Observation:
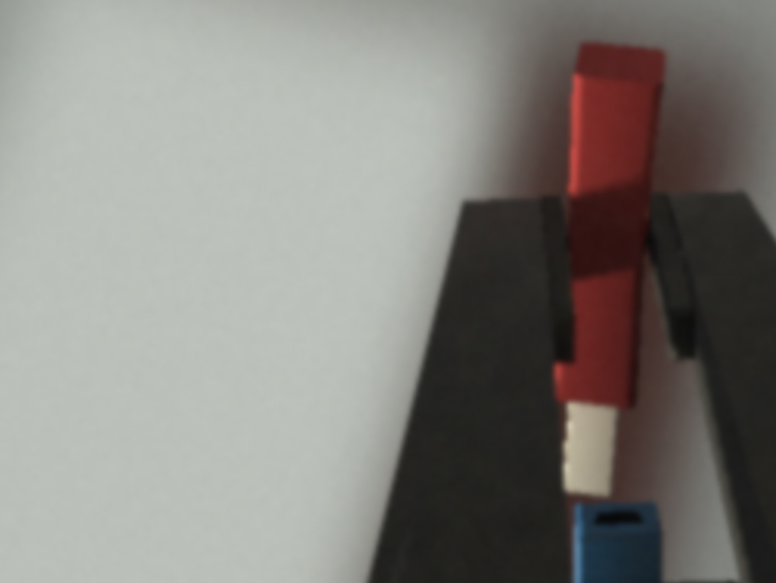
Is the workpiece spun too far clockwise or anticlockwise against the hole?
clockwise
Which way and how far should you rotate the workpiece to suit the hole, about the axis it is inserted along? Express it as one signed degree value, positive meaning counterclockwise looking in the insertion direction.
+8°
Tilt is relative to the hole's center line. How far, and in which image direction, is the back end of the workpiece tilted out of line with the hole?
4° to the right
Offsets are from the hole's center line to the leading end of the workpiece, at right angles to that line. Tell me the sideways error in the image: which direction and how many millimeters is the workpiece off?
Left, 2.6 mm
